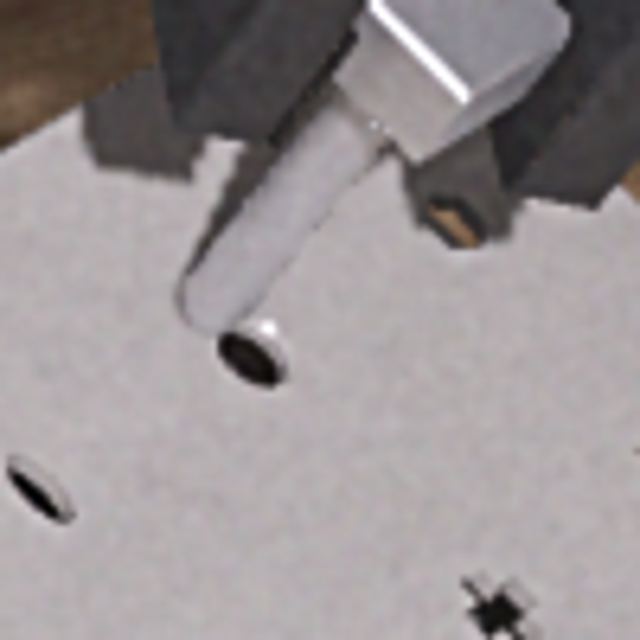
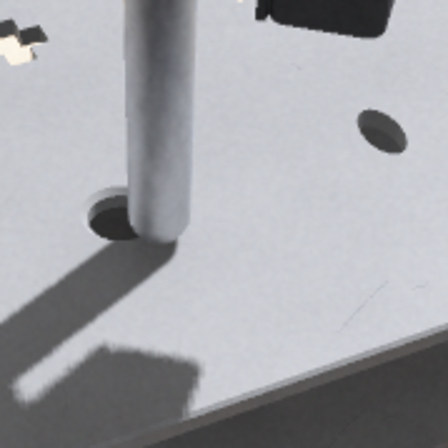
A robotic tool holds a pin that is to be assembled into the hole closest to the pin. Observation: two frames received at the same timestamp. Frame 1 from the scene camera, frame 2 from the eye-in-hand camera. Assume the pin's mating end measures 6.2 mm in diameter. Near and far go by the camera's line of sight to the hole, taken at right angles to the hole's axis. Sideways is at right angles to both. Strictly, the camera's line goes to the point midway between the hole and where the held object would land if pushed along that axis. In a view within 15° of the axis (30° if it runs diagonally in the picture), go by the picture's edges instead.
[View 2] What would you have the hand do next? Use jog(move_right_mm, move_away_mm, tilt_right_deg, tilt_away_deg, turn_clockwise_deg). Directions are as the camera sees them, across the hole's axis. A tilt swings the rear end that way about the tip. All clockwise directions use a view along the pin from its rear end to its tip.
jog(-3.9, 3.6, 0, 0, 0)
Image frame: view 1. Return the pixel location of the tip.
(202, 319)
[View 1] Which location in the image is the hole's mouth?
(255, 351)
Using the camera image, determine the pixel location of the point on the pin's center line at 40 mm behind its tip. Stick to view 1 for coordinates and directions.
(419, 36)
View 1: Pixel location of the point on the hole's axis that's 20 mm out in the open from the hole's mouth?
(361, 212)
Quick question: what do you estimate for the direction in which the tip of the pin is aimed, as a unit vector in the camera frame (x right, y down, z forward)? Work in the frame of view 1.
[-0.33, 0.62, 0.71]
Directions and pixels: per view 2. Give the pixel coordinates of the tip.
(159, 236)
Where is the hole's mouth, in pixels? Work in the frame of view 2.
(120, 213)
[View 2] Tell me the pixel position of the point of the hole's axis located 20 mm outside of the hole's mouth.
(114, 27)
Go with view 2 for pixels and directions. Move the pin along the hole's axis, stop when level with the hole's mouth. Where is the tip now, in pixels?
(159, 237)
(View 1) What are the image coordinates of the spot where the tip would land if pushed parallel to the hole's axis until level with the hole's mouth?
(201, 320)
